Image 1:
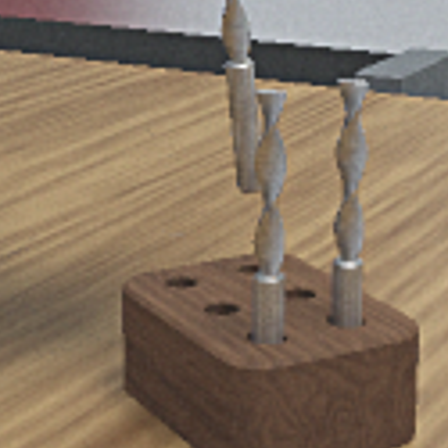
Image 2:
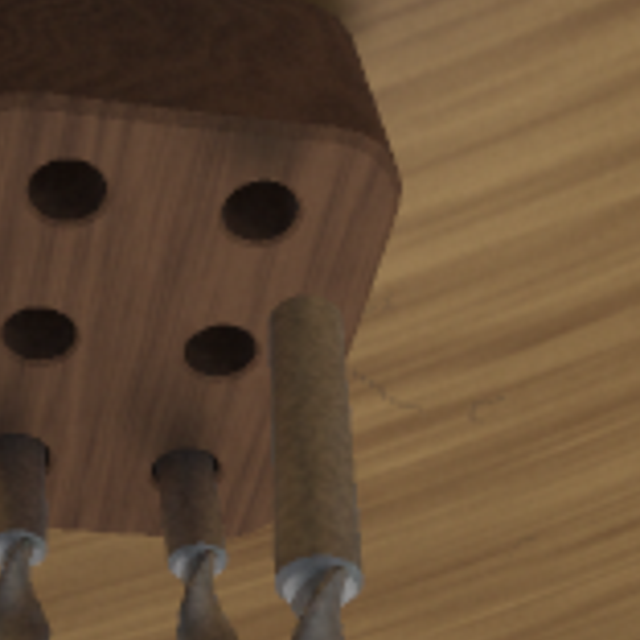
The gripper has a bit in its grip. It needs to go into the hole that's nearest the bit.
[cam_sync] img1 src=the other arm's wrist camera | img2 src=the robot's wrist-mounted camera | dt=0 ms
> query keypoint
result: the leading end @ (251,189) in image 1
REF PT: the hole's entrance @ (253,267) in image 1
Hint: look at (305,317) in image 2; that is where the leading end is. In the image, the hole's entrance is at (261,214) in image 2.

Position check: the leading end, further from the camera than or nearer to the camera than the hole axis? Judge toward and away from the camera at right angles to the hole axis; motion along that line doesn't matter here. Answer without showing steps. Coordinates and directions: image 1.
Further

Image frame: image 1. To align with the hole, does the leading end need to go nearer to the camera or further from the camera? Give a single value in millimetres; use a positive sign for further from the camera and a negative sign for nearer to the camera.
-2.8

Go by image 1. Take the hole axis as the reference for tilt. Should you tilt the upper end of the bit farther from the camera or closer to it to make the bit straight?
farther

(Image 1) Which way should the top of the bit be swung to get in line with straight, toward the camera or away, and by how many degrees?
Away from the camera, 4°

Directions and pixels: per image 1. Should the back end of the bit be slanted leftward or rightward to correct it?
It should be slanted rightward.

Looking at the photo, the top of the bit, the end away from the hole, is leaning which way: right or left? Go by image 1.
left

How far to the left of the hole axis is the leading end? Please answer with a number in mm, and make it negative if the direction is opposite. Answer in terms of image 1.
0.6
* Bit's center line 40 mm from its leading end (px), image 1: (234,22)
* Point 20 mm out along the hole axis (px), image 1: (254,186)
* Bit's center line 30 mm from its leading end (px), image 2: (318,579)
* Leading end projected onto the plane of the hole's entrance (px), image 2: (276,193)
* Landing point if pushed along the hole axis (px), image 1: (251,264)

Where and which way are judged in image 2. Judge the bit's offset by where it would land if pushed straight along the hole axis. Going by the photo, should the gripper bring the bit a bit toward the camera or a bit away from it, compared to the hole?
A bit away from the camera, 2.1 mm.

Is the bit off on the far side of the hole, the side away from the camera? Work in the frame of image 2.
No
